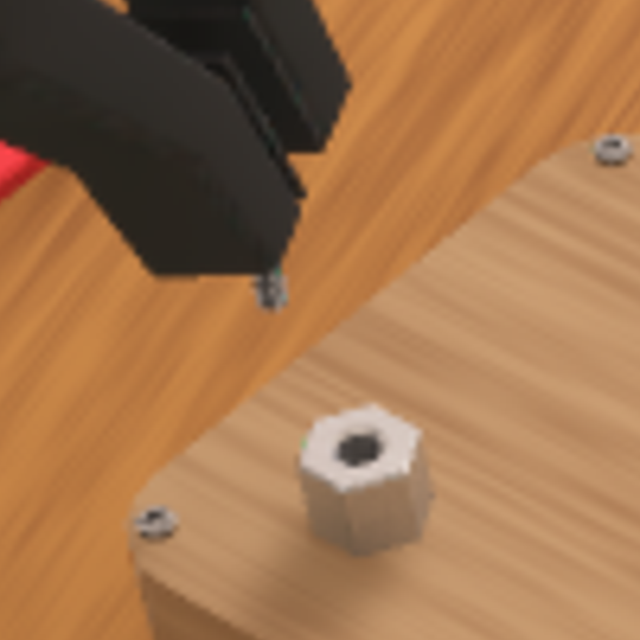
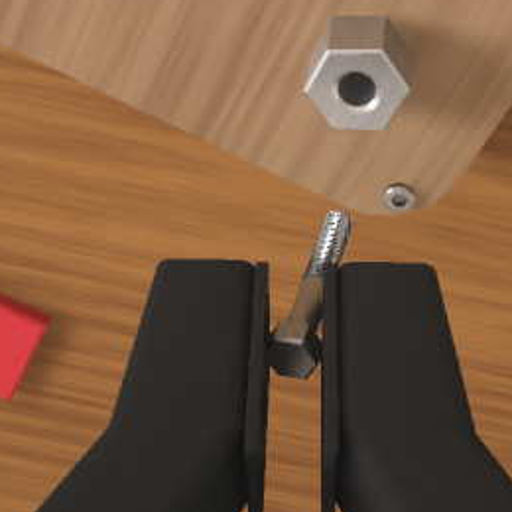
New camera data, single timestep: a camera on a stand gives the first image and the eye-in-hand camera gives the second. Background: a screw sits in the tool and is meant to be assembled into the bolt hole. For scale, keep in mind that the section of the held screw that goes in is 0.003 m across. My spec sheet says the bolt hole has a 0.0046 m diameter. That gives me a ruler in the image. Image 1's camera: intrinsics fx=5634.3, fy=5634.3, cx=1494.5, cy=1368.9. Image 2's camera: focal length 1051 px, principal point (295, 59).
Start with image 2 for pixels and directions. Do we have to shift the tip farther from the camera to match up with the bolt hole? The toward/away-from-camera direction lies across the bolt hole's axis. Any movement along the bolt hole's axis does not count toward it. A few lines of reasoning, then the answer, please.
Image 2: tip at (339, 220), bolt hole at (356, 92)
Image 1: tip at (272, 303), bolt hole at (357, 445)
Let g be the gap along the axis, d the offset away from image 2's camera, and s the offset to the right in image 2
s ≈ 0.3 mm
In image 2 it looks 13.5 mm out along the axis: 0.5 g + 0.87 d = 13.5
In image 1 it looks 14.7 mm out along the axis: 0.74 g + 0.35 d - 0.57 s = 14.7
Solving: g = 17.5 mm, d = 5.4 mm
Answer: No

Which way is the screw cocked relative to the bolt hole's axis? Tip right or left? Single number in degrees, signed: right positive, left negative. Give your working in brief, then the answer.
Tip at (339, 220)
20 mm back along its center line: (291, 354)
If it were straight, that would be at (319, 357)
The difference has a component of 27.6 px left
At about 11.35 px/mm, that's 27.6 / 11.35 = 2.4 mm
Its rear end leans asin(2.4 / 20) = 7° that way, so its tip points right
Answer: 7

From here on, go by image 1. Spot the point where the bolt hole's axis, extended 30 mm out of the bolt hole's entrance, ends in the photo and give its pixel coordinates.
(305, 211)

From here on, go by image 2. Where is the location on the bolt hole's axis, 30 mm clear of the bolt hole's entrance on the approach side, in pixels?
(331, 253)

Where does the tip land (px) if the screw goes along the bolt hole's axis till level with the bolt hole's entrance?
(352, 132)

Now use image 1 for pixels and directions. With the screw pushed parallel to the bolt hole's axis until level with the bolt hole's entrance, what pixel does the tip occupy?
(303, 436)
